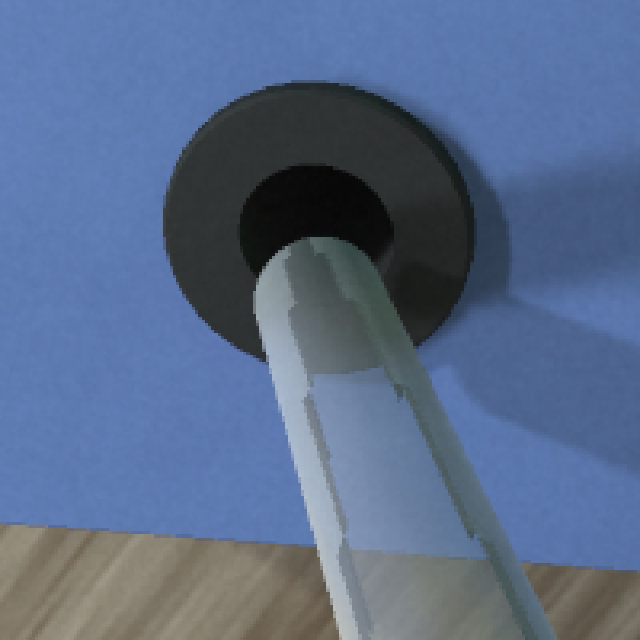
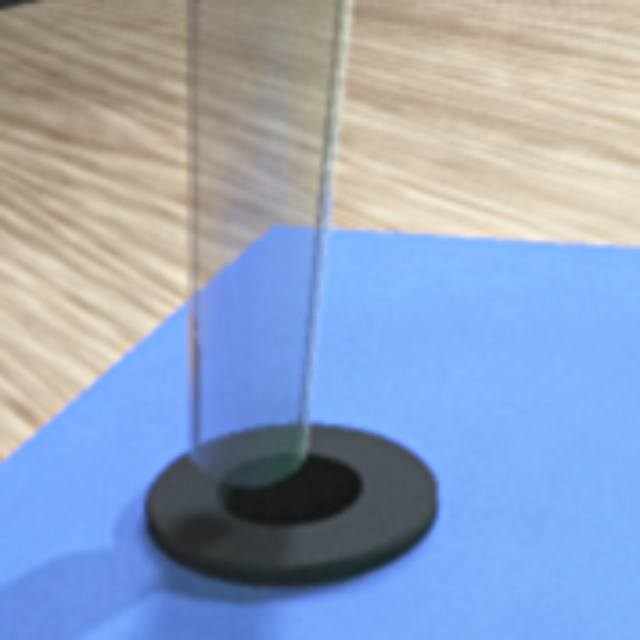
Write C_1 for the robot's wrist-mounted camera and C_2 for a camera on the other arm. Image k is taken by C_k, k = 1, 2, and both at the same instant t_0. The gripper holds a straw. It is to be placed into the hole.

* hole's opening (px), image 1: (316, 236)
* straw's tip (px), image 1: (318, 299)
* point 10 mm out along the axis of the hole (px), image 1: (294, 295)
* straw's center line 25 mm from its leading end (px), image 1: (355, 399)
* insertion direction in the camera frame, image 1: [0.09, -0.29, 0.95]
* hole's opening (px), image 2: (288, 488)
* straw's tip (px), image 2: (246, 441)
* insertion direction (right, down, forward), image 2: [0.12, 0.84, 0.54]
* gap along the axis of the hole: 4.5 mm
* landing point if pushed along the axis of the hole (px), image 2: (250, 488)
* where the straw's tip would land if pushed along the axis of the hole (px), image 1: (328, 273)
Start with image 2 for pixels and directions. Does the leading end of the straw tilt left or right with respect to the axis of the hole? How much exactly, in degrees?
5° left
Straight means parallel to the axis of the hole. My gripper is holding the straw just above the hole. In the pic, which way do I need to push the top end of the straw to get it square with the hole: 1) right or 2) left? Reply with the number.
2
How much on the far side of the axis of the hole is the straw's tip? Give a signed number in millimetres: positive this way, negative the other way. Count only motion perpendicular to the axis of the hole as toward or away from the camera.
0.5
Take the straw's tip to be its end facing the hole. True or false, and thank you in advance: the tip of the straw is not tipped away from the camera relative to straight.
False
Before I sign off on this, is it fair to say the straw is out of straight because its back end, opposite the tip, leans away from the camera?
No
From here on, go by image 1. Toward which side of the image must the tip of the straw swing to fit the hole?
Right
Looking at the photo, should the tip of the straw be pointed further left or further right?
It should be pointed further right.
